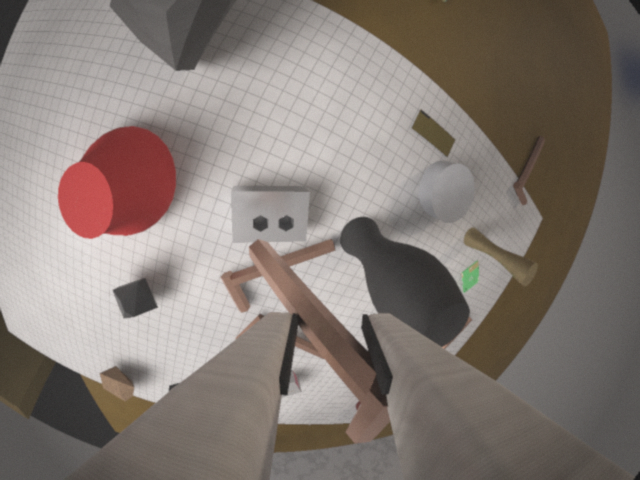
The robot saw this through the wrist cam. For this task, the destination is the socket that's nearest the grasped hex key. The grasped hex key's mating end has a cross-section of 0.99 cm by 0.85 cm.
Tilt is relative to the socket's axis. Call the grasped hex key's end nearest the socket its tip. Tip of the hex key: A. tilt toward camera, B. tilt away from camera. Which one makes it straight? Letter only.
B
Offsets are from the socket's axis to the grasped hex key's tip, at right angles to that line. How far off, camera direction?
3 mm too close to the camera.
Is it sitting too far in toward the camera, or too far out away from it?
Too far in toward the camera
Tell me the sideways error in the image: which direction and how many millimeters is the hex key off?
Left, 2 mm
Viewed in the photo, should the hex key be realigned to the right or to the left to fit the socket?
Right
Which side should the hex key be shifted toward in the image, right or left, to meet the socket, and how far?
Right, 2 mm
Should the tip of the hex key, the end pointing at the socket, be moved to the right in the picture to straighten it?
Yes
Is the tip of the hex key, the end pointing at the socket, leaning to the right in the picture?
No
